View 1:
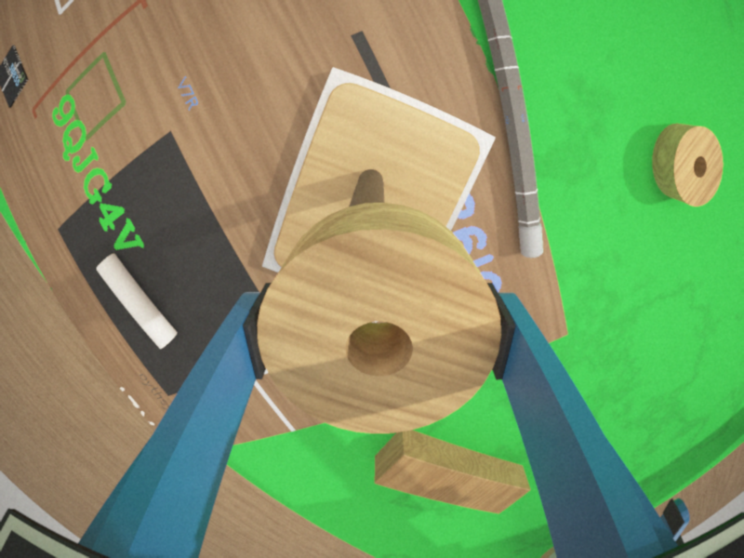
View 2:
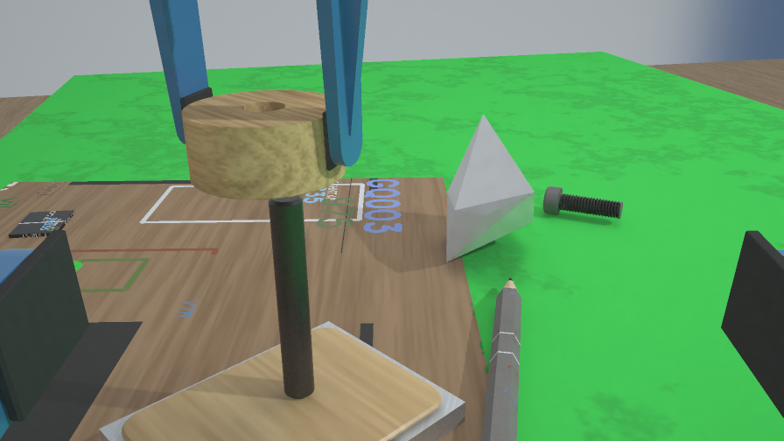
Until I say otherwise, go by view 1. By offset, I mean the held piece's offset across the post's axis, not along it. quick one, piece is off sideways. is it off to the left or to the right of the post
to the right
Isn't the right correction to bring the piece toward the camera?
Yes
